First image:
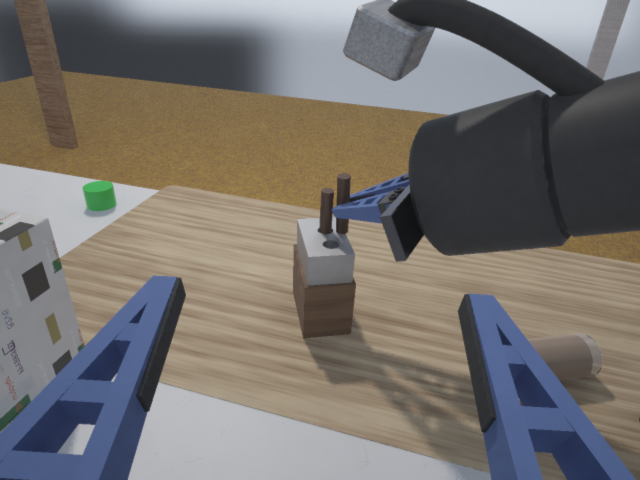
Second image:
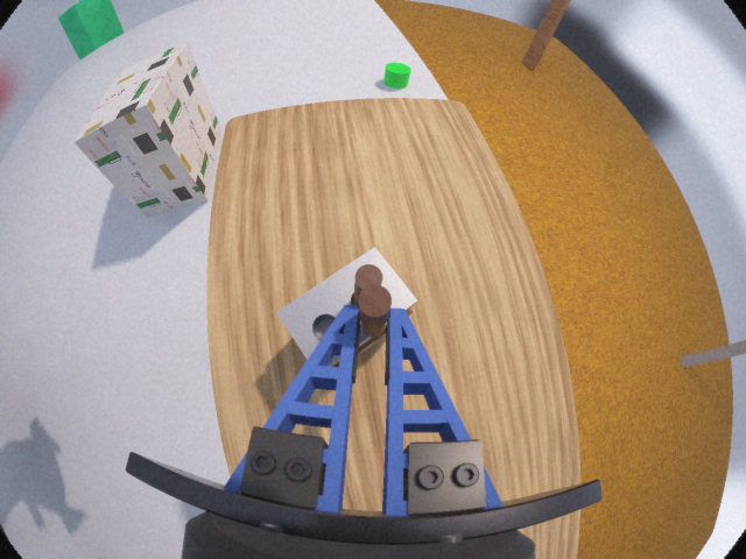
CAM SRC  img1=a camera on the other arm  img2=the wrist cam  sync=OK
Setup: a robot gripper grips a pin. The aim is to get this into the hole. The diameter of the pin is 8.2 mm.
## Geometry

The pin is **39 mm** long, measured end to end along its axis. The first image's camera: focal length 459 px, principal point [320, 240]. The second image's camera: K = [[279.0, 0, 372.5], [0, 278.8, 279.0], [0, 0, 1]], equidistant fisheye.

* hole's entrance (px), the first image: [330, 244]
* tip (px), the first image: [342, 230]
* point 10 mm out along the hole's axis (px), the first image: [331, 230]
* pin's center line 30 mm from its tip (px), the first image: [343, 189]
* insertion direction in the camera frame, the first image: [-0.05, 0.86, 0.50]
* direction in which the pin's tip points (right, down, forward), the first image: [0.00, 0.83, 0.55]
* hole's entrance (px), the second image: [325, 327]
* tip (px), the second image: [373, 326]
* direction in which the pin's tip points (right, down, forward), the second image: [-0.01, 0.33, 0.94]
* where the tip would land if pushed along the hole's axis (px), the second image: [372, 327]
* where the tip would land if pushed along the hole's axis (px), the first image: [342, 232]
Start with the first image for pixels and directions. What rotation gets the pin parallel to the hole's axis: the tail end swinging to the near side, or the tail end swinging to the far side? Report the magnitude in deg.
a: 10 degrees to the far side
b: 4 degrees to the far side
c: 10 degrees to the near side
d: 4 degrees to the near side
b
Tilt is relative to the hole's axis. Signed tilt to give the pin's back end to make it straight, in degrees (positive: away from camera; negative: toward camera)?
+4°
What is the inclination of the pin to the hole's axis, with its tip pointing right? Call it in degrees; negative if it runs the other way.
2
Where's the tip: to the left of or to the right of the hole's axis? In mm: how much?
right, 6 mm
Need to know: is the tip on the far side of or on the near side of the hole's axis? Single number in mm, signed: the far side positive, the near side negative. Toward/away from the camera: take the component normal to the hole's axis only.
17
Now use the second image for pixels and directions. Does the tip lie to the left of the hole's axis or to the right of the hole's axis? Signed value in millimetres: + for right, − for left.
18
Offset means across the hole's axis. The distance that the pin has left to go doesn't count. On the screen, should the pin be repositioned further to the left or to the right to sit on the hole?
It should be repositioned further to the left.
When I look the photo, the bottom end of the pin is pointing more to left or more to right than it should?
right
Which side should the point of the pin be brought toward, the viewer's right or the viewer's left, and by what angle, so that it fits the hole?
The viewer's left, 4°
